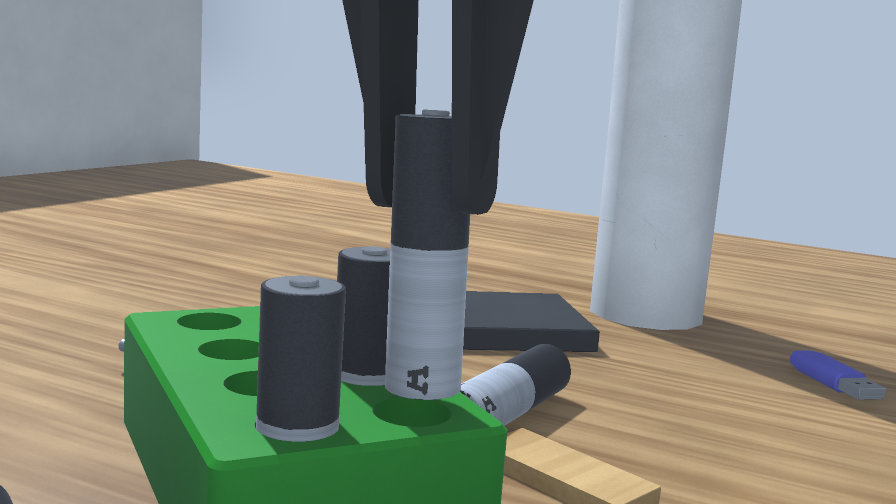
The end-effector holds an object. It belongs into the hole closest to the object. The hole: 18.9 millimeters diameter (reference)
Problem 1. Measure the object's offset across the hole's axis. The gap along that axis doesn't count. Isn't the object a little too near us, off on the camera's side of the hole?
No
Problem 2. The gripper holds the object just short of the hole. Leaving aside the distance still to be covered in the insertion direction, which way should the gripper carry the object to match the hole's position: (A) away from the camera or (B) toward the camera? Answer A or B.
B
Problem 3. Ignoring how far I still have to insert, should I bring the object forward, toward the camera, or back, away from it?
I should bring it forward.
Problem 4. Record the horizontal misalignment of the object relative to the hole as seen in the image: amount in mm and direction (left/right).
2.2 mm right
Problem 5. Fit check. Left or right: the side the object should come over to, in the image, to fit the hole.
Left
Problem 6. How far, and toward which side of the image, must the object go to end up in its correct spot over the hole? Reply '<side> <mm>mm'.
left 2.2mm
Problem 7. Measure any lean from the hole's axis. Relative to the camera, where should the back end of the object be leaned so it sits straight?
Toward the camera
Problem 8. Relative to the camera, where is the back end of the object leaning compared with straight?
Away from the camera
